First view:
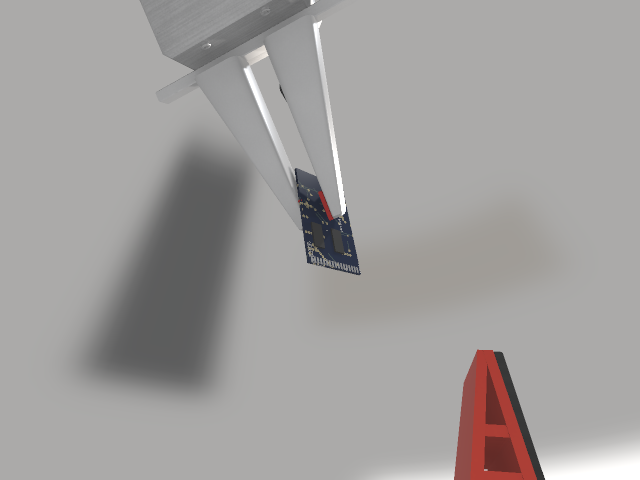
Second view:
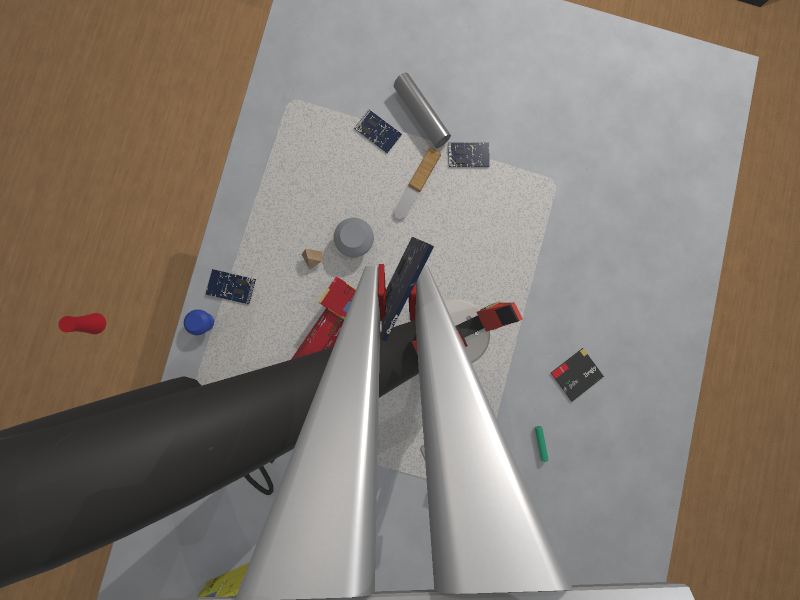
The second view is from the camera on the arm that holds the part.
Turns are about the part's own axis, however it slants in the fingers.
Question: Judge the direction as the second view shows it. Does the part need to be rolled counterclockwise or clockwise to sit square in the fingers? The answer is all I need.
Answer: counterclockwise
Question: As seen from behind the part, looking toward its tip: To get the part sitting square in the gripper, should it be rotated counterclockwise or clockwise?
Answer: counterclockwise
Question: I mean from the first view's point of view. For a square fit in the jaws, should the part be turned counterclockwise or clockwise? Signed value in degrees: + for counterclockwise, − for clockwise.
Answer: -28
